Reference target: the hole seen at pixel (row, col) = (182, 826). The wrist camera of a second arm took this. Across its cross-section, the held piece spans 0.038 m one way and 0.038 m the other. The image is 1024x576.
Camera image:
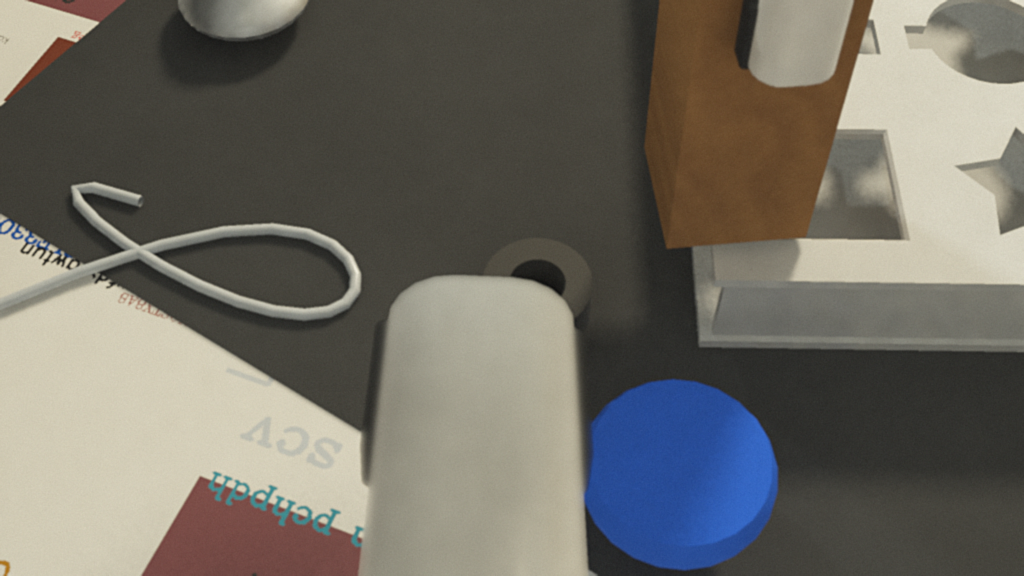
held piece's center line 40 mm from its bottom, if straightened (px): (745, 90)
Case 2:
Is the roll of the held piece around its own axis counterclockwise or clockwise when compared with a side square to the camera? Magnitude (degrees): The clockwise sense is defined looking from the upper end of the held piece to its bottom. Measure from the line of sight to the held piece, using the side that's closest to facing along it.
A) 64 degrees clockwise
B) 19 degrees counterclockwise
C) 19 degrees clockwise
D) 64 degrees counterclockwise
B
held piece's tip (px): (722, 190)
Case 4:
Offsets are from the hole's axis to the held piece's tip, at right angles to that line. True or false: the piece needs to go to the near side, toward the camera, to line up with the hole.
False
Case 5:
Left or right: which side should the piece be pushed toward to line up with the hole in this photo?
right
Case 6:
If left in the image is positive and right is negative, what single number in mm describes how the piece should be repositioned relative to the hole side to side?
-27 mm
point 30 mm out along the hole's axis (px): (851, 109)
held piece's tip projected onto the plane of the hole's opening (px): (721, 193)
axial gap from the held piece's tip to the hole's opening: 1 mm
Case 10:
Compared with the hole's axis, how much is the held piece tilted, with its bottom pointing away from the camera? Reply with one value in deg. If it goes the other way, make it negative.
-3
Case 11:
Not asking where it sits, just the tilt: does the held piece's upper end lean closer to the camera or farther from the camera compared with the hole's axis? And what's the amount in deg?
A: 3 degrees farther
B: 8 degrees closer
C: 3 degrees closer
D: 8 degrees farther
A
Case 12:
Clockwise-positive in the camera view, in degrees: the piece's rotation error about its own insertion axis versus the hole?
-6°
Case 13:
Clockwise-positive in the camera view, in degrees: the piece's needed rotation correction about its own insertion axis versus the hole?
6°
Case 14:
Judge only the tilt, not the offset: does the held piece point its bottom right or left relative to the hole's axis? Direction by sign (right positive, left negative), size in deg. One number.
2
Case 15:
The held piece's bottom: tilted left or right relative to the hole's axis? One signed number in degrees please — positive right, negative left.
2
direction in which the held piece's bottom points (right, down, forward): [0.02, 0.60, 0.80]
